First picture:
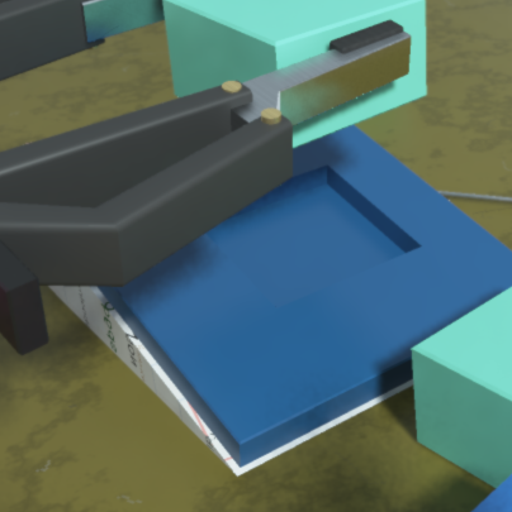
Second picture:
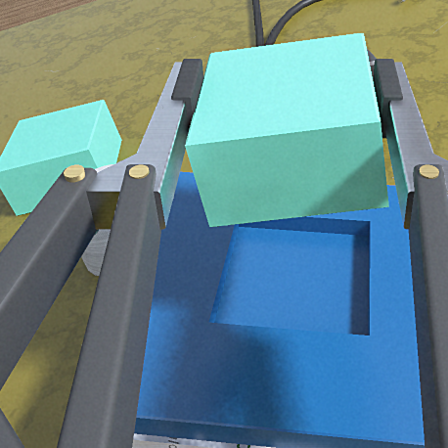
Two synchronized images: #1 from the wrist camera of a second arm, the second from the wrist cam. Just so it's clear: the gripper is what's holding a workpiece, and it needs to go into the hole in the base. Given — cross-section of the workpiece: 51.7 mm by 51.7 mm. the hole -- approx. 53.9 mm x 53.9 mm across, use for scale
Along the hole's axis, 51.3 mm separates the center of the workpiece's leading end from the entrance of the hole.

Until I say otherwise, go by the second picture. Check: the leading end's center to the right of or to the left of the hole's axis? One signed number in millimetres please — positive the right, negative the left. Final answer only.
0.9

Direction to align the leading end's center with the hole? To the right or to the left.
left

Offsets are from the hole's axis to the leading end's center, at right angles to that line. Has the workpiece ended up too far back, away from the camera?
No

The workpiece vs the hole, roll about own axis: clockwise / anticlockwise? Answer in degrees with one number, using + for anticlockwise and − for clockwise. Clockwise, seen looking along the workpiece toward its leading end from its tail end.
5.5

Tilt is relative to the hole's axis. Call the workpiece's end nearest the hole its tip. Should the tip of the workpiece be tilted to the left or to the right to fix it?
The tip should be tilted to the left.

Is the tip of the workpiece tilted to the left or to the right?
The tip is tilted to the right.
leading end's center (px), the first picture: (300, 97)
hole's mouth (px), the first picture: (304, 230)
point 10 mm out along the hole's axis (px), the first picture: (305, 205)
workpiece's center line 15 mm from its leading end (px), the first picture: (297, 49)
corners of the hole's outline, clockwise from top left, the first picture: (186, 213), (327, 164), (422, 246), (276, 308)
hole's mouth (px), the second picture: (296, 267)
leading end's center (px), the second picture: (299, 163)
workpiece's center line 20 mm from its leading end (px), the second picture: (289, 111)
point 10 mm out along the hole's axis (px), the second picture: (296, 247)
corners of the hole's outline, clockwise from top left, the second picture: (237, 212), (370, 221), (369, 335), (208, 322)
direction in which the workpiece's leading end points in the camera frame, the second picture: [0.15, 0.84, 0.52]
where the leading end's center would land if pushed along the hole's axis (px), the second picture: (299, 274)
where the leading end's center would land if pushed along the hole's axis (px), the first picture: (297, 235)

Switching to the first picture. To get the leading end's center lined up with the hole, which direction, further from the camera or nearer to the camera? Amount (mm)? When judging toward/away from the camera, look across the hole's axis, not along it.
further, 2.9 mm
